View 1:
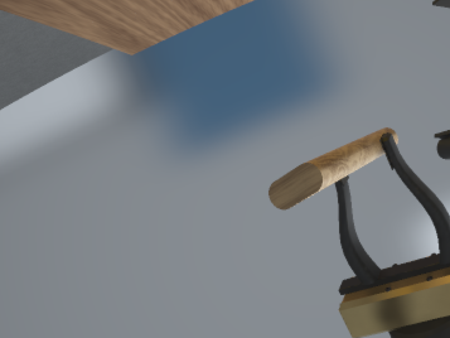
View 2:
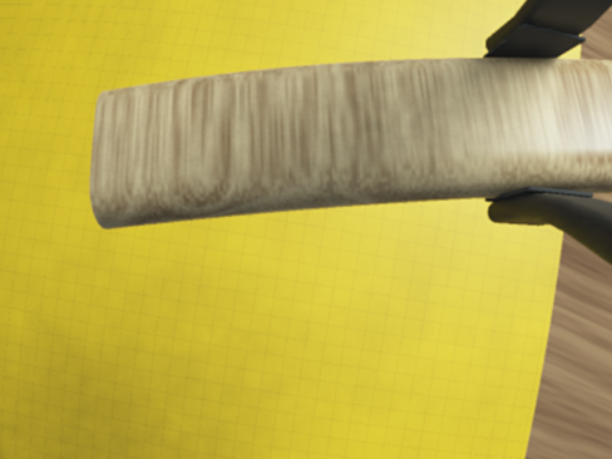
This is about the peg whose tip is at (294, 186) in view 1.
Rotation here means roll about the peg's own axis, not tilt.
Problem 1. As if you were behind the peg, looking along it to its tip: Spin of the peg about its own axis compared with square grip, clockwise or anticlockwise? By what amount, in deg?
clockwise, 12°

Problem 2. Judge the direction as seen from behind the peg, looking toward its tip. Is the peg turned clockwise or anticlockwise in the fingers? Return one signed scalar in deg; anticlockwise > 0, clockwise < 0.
-12

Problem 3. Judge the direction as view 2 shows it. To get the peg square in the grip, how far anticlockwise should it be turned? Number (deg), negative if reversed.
12

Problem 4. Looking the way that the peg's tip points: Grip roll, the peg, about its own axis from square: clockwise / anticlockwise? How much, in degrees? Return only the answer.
clockwise, 12°
